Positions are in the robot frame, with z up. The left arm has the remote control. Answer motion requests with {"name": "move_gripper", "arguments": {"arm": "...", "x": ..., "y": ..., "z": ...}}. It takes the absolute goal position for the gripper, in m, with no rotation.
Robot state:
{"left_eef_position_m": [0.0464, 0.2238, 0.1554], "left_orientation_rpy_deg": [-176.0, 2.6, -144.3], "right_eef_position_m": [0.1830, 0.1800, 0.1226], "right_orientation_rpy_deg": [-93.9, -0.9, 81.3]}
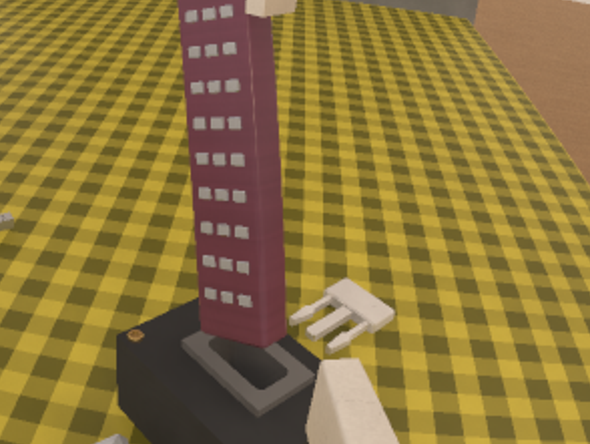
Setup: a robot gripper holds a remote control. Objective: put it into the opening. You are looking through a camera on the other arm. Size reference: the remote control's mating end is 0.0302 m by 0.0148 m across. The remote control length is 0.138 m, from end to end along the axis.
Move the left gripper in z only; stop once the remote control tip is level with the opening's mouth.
{"name": "move_gripper", "arguments": {"arm": "left", "x": 0.0464, "y": 0.2238, "z": 0.1414}}
